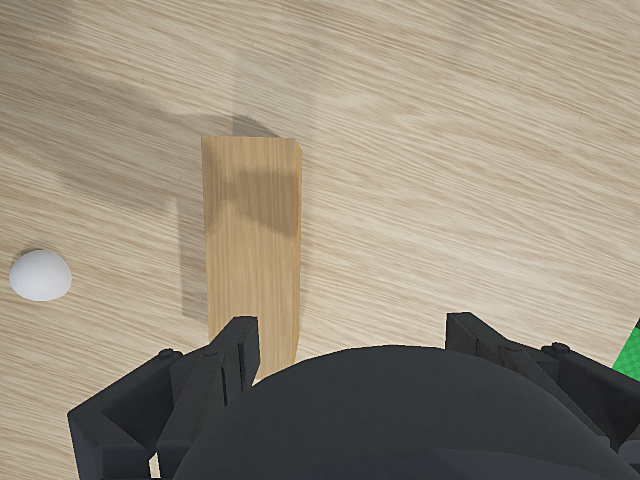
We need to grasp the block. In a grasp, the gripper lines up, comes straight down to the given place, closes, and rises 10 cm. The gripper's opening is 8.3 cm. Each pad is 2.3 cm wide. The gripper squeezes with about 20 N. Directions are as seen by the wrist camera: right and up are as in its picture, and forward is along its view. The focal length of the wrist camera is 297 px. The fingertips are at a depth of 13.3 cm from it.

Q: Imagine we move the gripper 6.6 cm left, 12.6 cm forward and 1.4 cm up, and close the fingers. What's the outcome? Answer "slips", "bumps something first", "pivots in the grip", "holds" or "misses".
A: holds
